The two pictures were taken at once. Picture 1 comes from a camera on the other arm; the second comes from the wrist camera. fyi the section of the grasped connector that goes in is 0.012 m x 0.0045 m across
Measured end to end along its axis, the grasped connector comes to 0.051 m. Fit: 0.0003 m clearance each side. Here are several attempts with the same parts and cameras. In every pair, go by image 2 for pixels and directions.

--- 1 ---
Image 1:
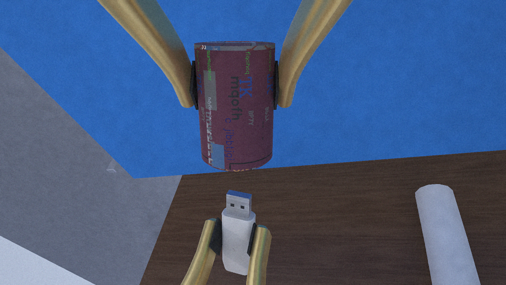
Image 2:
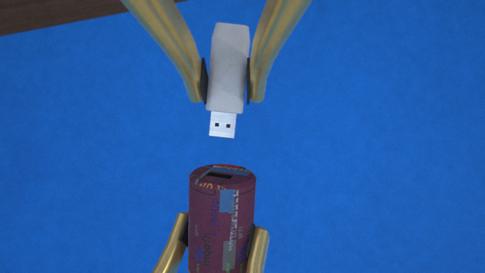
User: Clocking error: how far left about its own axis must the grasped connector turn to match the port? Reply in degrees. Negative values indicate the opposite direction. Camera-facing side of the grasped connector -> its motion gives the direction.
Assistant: 16
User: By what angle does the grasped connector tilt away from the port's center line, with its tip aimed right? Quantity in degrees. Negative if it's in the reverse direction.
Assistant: -3
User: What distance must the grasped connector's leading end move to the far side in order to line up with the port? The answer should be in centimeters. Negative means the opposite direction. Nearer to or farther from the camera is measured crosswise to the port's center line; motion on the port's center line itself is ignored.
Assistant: -0.1
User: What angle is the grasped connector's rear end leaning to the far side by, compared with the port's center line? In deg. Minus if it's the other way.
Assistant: 4
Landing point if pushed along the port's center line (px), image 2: (220, 174)

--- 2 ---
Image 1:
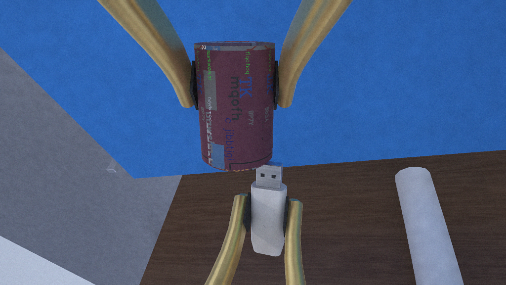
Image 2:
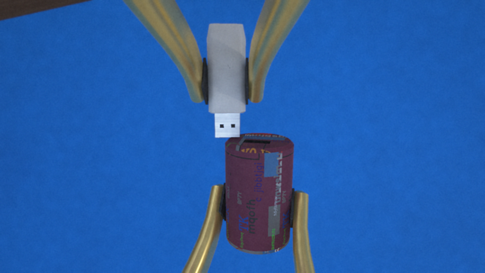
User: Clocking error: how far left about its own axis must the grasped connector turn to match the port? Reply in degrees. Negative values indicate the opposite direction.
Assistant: 16
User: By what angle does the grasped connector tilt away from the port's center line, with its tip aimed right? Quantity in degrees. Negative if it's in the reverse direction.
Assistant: 0
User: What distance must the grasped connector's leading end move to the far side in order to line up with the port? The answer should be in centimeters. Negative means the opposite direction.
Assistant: -0.4
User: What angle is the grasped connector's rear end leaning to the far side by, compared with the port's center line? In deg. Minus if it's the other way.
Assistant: 0
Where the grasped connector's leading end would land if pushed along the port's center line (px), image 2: (227, 139)
